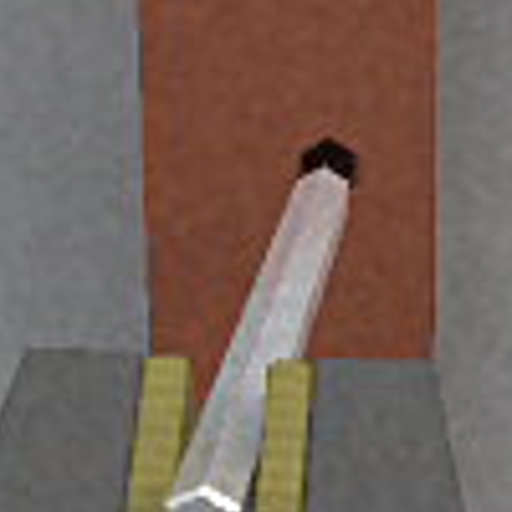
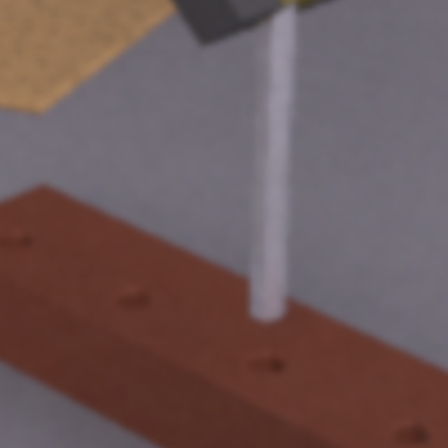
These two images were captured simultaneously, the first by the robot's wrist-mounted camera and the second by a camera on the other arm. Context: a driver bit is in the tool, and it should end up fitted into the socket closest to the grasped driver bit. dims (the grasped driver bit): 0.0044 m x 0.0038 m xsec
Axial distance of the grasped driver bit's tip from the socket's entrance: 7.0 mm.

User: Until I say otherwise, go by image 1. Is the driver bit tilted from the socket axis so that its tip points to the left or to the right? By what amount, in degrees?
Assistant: Right, 2°

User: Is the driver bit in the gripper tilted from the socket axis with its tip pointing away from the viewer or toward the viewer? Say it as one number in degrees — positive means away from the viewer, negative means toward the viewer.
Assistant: -1

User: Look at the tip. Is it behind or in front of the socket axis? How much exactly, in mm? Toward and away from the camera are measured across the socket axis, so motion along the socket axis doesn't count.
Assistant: In front, 0.6 mm

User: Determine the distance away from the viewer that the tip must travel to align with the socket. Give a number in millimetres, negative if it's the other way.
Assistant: 0.6
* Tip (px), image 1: (323, 194)
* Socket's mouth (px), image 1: (327, 171)
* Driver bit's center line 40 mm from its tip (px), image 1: (237, 431)
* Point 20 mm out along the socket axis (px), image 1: (306, 263)
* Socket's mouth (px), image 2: (265, 362)
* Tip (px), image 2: (267, 314)
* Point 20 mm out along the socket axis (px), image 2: (265, 216)
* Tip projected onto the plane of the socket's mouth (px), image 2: (267, 364)
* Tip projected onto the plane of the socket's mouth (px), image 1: (330, 165)

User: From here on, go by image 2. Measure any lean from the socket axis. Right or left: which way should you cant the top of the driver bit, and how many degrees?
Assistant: Left, 2 degrees

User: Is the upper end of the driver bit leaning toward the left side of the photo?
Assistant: No
